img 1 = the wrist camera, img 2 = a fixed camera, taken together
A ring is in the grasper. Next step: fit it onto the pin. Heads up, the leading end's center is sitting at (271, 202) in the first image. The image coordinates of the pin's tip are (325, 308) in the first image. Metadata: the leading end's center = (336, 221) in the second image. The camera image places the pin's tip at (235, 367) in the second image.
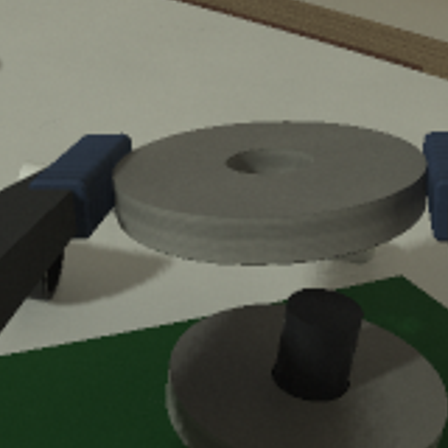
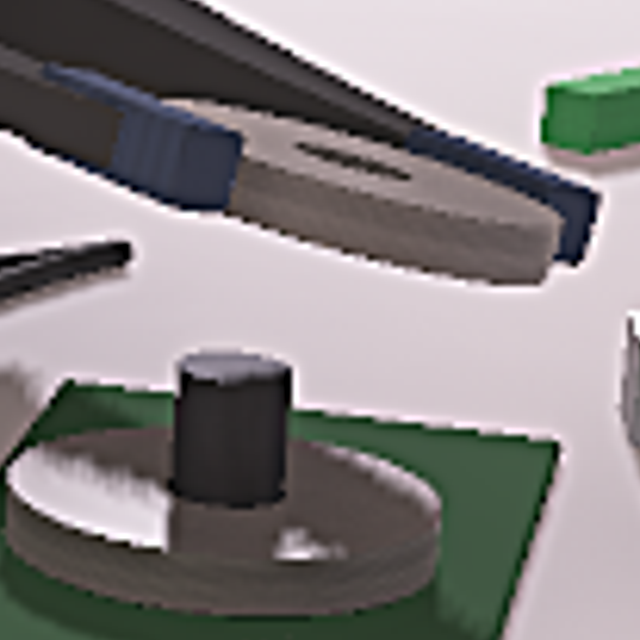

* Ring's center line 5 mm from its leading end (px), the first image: (269, 172)
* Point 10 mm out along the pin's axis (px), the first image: (336, 254)
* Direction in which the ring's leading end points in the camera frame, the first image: [0.00, 0.95, 0.32]
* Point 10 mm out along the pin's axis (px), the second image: (242, 279)
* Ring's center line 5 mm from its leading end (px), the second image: (348, 177)
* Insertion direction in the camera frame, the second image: [-0.10, 0.93, 0.36]
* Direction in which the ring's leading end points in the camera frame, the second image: [-0.27, 0.93, 0.24]
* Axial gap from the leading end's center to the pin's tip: 16 mm
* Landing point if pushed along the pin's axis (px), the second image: (324, 359)
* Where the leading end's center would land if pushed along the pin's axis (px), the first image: (256, 289)
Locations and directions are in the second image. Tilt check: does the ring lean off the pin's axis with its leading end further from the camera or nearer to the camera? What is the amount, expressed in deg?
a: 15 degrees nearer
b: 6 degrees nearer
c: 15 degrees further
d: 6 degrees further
b
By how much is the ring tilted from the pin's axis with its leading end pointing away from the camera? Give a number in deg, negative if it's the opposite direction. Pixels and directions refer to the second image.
-6
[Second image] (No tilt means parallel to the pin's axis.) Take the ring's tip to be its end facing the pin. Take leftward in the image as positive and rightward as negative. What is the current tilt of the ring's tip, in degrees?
10°
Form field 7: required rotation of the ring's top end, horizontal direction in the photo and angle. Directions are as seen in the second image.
Left, 10°
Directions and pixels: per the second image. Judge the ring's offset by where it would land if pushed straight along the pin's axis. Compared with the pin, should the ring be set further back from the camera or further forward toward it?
Further forward
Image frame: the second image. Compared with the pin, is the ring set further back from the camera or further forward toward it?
Further back
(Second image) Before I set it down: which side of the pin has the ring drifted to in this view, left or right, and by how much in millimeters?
Right, 10 millimeters
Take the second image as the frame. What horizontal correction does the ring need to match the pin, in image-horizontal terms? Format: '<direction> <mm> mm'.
left 10 mm
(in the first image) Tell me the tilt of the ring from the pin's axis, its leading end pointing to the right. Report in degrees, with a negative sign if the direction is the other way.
+12
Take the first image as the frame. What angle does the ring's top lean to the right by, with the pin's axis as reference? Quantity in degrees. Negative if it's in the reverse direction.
-12
